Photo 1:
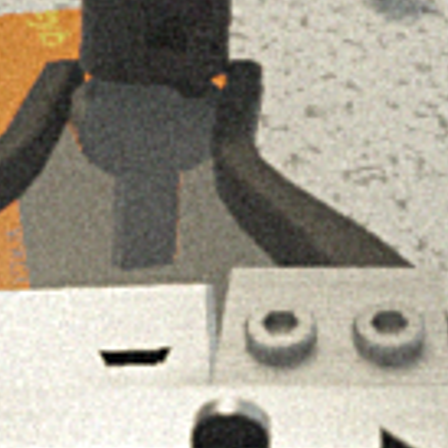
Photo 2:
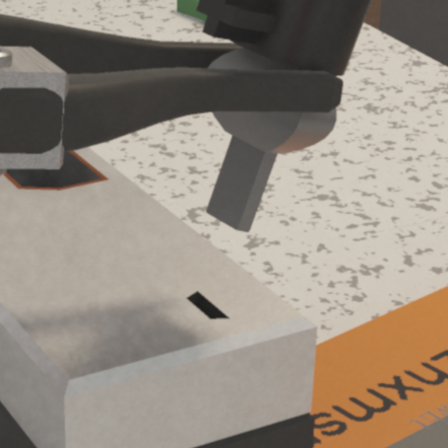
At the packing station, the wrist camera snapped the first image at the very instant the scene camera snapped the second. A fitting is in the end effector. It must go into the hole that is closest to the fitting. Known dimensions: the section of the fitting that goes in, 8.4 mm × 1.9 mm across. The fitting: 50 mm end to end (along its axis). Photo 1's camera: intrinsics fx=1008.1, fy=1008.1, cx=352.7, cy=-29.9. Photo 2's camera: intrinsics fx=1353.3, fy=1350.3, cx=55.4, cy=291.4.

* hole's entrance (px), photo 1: (135, 357)
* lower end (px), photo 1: (146, 264)
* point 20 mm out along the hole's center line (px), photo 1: (140, 245)
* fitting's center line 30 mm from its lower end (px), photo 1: (155, 29)
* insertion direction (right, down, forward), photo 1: [-0.14, 0.86, 0.50]
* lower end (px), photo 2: (225, 221)
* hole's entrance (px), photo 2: (205, 306)
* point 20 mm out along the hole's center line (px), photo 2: (209, 187)
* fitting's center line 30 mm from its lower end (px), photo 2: (294, 25)
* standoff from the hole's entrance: 14 mm
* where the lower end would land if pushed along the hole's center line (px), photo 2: (222, 305)
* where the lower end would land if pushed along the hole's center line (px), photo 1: (142, 342)
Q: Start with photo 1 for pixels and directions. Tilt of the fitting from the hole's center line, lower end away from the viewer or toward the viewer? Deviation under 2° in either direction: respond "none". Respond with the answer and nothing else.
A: toward
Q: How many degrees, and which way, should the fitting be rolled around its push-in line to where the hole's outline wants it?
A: 14° clockwise.
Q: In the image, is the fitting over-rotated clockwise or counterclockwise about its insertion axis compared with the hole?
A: counterclockwise
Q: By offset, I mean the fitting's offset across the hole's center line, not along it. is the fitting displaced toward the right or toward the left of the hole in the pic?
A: toward the right
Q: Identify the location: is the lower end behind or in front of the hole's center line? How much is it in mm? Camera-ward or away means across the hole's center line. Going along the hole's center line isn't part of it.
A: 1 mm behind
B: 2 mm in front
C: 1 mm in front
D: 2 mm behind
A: D
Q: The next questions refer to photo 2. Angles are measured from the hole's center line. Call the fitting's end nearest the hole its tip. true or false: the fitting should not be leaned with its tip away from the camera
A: false
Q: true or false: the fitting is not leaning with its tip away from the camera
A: true
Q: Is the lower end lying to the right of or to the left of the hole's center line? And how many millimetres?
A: right, 2 mm
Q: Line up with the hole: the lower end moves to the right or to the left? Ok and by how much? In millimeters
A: left, 2 mm
